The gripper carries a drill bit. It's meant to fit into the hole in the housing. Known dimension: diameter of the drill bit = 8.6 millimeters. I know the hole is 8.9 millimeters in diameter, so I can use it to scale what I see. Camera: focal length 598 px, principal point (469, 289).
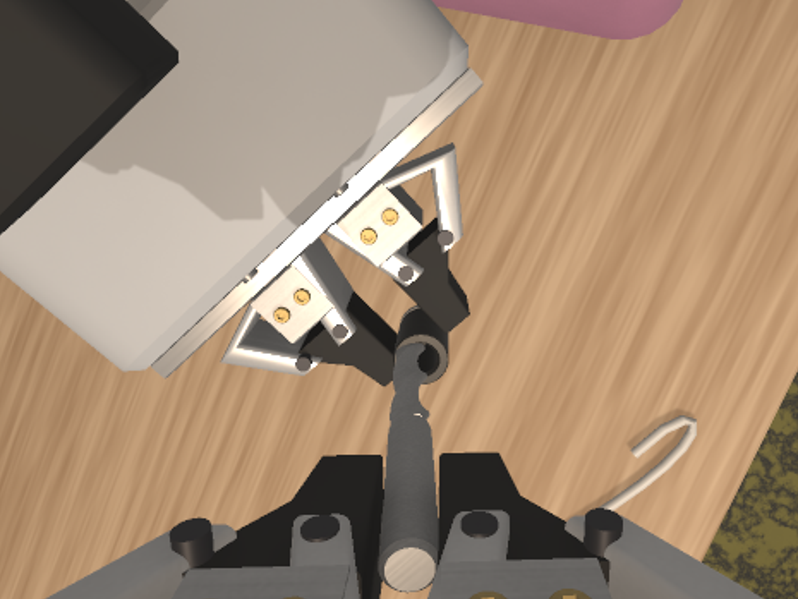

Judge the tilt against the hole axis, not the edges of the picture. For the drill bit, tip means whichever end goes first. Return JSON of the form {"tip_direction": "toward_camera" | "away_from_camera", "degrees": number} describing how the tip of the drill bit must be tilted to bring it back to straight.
{"tip_direction": "toward_camera", "degrees": 3.1}
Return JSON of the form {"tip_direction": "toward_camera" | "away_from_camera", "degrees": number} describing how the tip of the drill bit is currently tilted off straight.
{"tip_direction": "away_from_camera", "degrees": 3.1}
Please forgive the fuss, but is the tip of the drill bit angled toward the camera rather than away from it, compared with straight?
No
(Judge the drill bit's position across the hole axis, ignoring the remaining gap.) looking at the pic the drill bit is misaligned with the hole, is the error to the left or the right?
to the left
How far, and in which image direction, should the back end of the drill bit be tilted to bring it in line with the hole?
2.7° to the left
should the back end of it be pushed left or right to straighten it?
left
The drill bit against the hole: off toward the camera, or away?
toward the camera
